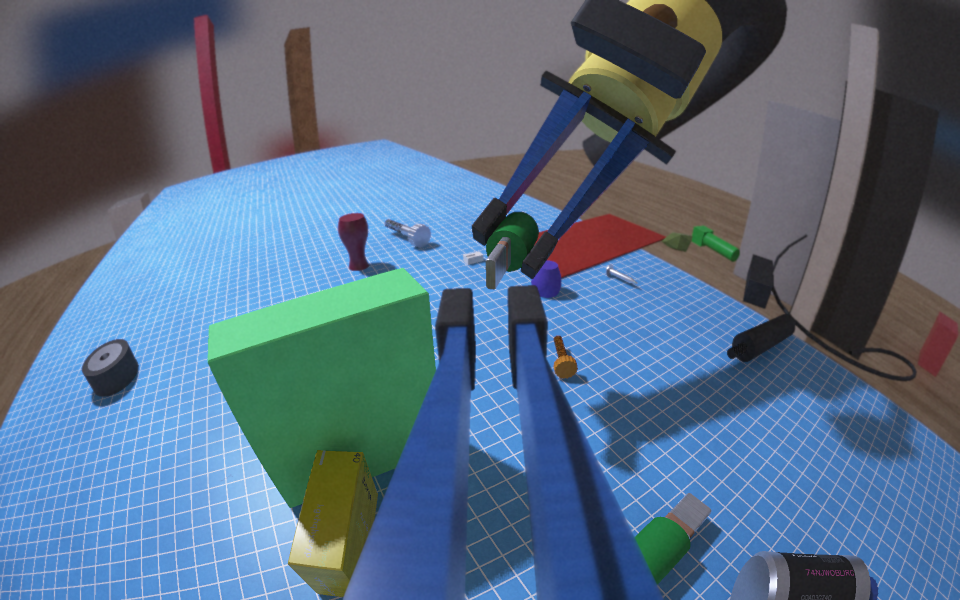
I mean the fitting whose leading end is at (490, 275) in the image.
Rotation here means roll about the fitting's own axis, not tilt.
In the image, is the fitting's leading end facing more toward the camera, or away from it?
Toward

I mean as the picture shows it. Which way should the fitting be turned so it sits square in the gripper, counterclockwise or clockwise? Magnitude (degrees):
Clockwise, 25.8°
